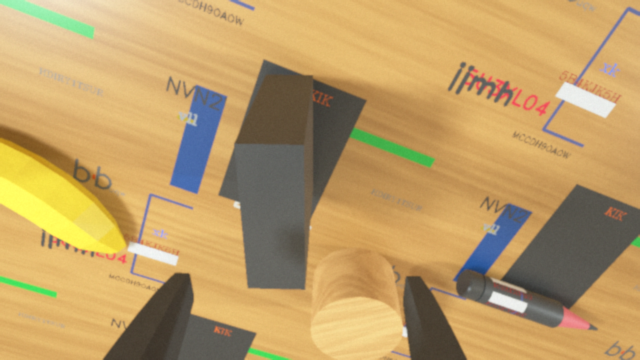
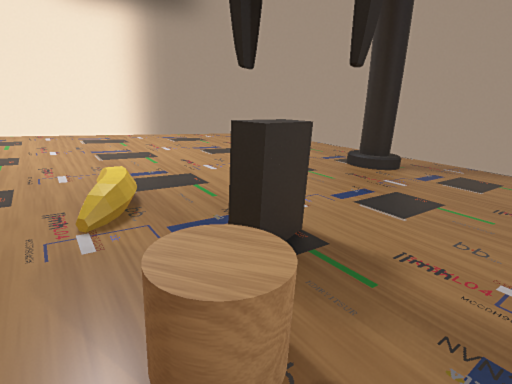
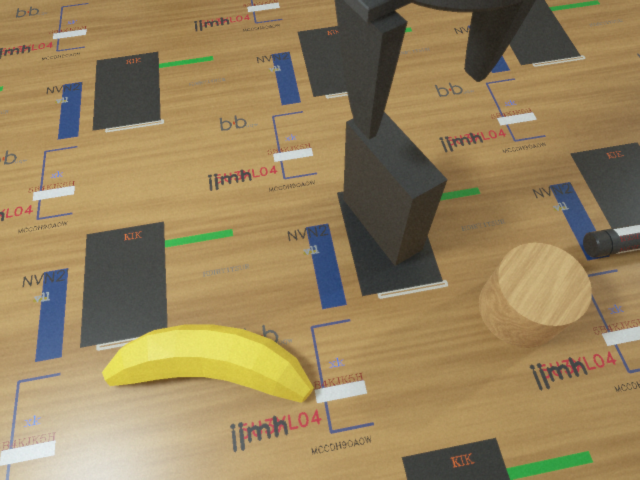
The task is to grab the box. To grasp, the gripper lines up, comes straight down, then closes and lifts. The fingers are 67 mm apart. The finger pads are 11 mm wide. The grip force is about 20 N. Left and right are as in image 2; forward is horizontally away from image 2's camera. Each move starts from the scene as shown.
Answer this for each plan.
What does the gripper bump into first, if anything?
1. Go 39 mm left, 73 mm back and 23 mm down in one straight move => Nothing
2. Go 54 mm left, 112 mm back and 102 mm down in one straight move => The wooden cylinder
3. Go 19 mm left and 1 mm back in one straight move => Nothing
